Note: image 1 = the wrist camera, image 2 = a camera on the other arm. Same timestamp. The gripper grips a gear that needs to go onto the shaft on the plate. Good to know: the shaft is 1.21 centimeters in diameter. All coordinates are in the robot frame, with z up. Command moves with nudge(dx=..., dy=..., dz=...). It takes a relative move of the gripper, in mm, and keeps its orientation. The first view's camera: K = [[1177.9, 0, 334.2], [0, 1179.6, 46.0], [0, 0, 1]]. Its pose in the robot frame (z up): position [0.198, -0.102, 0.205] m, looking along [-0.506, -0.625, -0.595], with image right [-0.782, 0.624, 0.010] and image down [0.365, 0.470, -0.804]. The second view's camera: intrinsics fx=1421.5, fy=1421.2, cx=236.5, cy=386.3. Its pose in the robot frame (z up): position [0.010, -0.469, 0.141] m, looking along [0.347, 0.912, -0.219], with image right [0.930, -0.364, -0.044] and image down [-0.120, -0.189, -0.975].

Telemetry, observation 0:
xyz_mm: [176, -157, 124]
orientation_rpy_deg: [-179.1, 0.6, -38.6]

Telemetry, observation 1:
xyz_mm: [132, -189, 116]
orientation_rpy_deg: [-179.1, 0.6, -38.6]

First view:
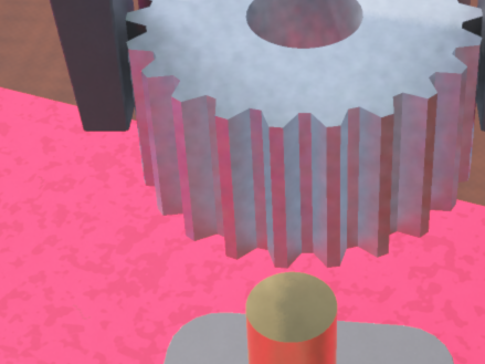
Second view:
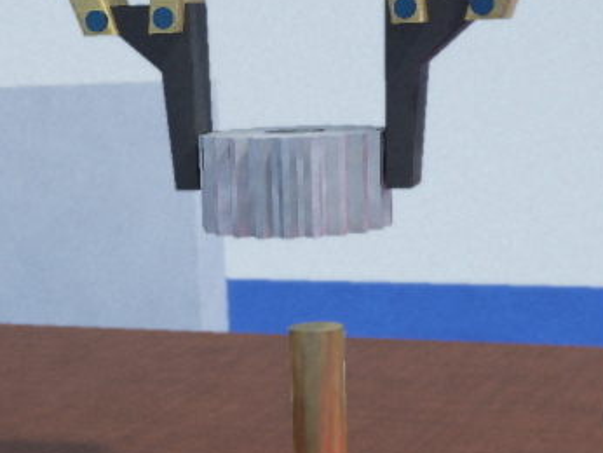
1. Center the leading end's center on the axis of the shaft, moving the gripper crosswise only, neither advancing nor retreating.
nudge(dx=5, dy=3, dz=0)
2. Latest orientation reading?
[-179.1, 0.6, -38.6]
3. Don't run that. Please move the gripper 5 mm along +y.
nudge(dx=0, dy=5, dz=0)
